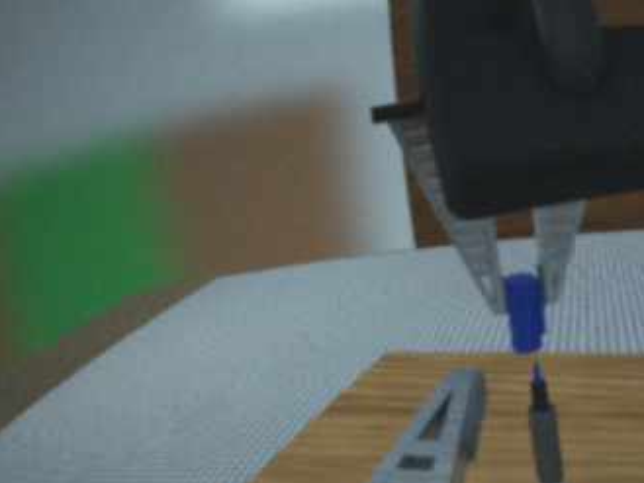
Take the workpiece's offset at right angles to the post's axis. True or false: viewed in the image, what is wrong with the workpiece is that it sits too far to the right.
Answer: False
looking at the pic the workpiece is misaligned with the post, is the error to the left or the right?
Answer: to the left
